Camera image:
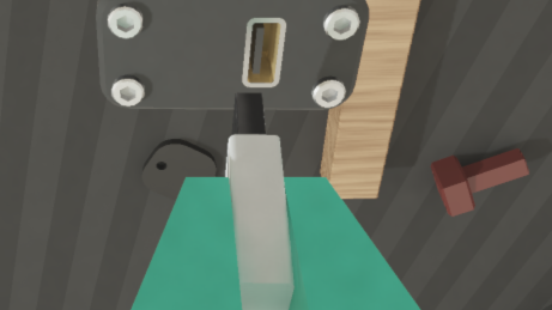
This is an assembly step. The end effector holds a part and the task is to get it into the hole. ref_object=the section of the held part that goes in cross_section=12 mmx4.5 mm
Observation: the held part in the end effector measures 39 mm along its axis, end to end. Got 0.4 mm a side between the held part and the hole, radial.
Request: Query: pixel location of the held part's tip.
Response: x=246, y=116
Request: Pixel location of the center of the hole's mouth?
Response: x=263, y=53
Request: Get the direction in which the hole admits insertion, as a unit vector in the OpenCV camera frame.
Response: [-0.01, -0.67, 0.75]
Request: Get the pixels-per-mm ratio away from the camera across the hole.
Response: 4.7
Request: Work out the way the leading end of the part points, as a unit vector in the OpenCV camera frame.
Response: [0.01, -0.80, 0.60]
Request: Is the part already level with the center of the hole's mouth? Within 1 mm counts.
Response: no
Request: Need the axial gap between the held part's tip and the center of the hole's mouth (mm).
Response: 16.2 mm
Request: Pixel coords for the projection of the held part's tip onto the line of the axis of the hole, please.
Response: x=273, y=102
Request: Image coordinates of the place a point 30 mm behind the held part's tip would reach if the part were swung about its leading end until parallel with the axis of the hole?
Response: x=263, y=238
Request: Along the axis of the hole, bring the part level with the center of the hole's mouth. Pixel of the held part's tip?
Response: x=239, y=67
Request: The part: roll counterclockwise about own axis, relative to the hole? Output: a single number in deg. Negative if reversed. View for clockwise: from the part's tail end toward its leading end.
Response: 1
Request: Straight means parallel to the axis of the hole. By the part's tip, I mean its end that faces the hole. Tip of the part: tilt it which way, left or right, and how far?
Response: 3° to the left
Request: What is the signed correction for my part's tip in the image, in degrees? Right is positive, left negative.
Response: -3°
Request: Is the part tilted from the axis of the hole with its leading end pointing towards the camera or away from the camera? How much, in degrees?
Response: towards, 11°
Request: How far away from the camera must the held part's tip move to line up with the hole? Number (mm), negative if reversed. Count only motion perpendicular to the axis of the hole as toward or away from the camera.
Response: -1.9
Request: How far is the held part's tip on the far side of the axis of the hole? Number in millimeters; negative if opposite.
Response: 1.9
